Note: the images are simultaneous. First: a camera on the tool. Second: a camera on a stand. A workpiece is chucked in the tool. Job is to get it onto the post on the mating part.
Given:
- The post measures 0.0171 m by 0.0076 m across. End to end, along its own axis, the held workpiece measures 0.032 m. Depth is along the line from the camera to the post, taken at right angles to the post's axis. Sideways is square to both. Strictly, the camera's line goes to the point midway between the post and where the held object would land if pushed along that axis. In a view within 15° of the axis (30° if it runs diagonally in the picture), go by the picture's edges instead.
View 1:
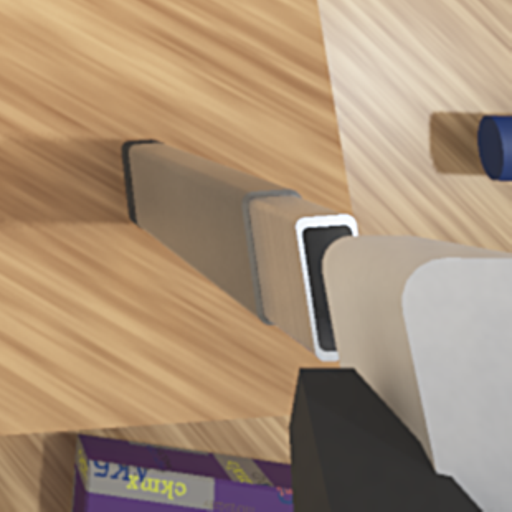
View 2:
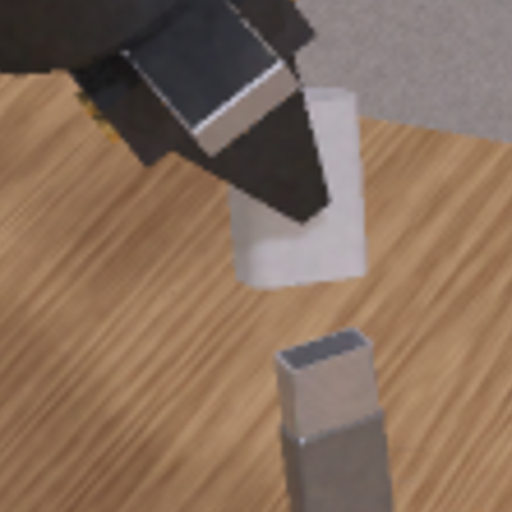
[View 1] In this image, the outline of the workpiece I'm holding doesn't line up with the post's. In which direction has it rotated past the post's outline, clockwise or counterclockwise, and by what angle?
Clockwise, 2°.
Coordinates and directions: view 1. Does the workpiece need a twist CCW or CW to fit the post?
It needs a 2° twist CCW.
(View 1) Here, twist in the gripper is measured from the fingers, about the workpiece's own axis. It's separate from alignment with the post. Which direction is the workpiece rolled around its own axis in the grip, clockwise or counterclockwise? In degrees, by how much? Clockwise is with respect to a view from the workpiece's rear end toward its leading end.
1 degree counterclockwise
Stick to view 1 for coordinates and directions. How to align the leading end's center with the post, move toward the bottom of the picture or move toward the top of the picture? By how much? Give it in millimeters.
2.3 mm up
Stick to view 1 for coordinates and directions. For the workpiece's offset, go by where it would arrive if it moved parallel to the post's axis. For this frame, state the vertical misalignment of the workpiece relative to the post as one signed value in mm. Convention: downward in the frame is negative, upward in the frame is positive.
-2.3 mm
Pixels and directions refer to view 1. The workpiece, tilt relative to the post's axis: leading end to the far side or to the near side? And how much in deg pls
19 degrees to the far side
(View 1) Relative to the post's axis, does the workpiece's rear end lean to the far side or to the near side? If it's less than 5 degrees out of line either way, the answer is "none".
near side
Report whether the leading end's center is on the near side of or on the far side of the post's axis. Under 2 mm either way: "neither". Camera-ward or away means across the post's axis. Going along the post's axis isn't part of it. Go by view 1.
neither
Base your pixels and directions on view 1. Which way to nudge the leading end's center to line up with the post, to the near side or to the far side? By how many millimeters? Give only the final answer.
0.0 mm
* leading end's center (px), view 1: (404, 349)
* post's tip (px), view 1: (335, 287)
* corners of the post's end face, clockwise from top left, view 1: (295, 218), (354, 214), (377, 357), (317, 361)
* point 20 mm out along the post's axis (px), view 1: (440, 345)
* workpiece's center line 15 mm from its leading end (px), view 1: (451, 380)
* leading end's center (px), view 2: (301, 276)
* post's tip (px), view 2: (322, 349)
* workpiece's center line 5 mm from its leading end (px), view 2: (299, 248)
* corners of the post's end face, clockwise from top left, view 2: (271, 353), (355, 325), (374, 344), (290, 373)
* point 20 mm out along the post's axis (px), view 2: (311, 255)
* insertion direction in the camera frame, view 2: [-0.03, 0.76, 0.65]
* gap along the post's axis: 15.6 mm
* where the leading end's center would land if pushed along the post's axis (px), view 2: (310, 348)
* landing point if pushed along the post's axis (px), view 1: (328, 303)
